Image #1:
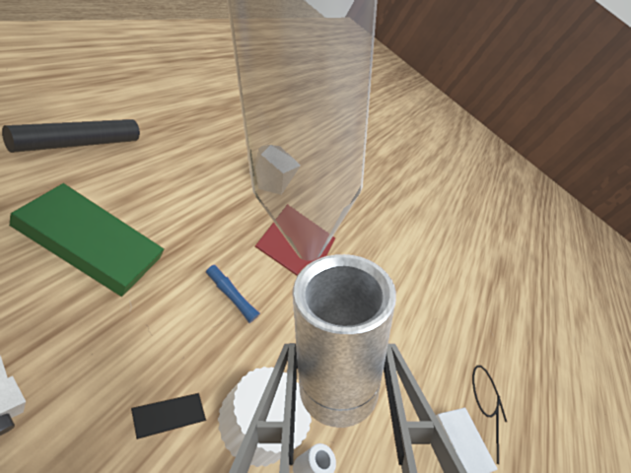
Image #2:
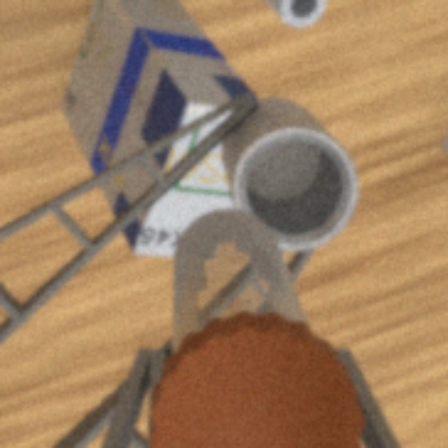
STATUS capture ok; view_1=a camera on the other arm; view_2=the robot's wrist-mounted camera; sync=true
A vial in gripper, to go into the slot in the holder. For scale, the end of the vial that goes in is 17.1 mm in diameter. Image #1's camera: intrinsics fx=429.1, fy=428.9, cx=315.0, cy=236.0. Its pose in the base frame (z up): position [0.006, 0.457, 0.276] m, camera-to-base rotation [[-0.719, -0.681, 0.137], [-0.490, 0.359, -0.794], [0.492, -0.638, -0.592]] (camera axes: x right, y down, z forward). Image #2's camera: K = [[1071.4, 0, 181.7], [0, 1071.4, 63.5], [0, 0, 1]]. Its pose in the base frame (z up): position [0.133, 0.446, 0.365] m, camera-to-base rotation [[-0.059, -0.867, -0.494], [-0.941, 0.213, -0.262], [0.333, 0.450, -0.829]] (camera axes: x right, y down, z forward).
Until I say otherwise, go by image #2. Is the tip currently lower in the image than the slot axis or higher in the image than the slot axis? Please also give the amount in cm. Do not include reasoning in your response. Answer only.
0.32 cm lower
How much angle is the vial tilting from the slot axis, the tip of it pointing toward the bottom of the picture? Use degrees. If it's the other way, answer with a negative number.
0
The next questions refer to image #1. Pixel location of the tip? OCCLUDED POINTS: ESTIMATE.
(309, 252)
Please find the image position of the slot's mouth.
(344, 289)
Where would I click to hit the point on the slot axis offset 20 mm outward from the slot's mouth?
(347, 227)
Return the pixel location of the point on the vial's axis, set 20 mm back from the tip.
(306, 154)
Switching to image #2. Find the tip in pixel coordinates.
(223, 237)
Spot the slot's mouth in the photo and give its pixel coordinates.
(294, 189)
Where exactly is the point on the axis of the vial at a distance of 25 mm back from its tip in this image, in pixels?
(230, 279)
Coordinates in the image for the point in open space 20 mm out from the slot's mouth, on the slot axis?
(307, 211)
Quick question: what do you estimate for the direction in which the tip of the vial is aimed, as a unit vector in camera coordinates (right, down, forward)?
[0.00, -0.08, 1.00]
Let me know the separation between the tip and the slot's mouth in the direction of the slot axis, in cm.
2.58
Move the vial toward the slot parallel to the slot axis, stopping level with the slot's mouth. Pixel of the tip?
(217, 205)
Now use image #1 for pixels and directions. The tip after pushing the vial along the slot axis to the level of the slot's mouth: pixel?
(311, 336)
